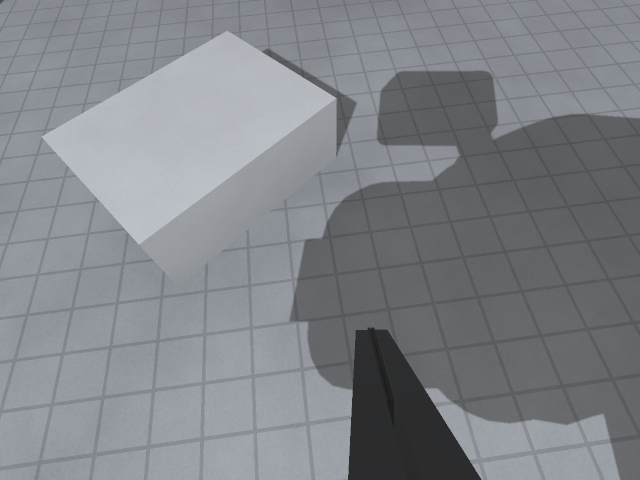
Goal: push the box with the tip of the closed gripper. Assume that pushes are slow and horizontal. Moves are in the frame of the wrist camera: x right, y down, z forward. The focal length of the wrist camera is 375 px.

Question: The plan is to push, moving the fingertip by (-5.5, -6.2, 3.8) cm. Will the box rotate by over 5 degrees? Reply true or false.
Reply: false

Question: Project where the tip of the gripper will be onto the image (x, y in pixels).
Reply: (213, 160)

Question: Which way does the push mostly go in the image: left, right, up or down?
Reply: up

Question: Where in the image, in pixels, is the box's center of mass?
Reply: (204, 148)

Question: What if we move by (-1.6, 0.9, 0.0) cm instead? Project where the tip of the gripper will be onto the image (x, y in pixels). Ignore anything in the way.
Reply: (313, 379)

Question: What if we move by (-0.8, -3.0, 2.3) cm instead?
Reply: (337, 241)

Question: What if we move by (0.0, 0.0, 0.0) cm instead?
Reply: (370, 349)
